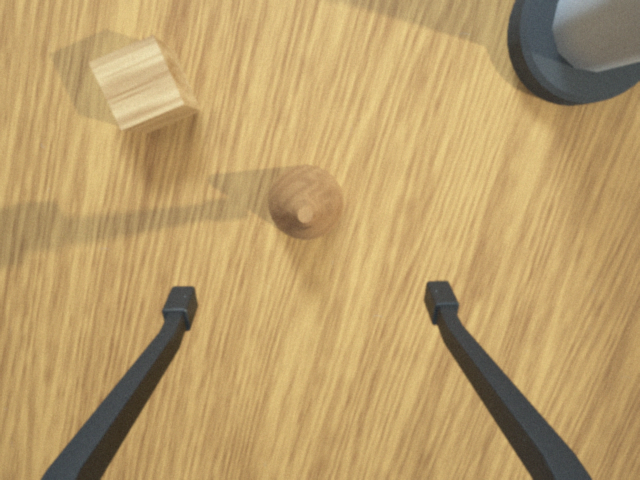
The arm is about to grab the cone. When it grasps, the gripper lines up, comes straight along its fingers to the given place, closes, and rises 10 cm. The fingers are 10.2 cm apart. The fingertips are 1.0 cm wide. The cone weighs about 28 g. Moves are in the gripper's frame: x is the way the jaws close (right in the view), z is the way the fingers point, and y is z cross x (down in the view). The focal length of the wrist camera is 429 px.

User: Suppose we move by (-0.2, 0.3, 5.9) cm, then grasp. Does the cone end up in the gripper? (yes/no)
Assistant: no

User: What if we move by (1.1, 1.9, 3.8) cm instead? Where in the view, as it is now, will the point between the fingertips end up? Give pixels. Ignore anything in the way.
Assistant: (330, 276)

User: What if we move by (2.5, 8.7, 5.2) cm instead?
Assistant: (351, 346)

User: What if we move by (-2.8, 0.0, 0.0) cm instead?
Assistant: (249, 295)

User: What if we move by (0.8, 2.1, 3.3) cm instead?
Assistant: (326, 285)

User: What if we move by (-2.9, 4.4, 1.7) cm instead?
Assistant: (258, 340)

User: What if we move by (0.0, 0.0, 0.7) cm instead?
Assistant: (311, 284)

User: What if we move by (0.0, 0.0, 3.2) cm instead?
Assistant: (310, 254)

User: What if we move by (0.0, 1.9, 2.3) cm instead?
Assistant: (311, 294)
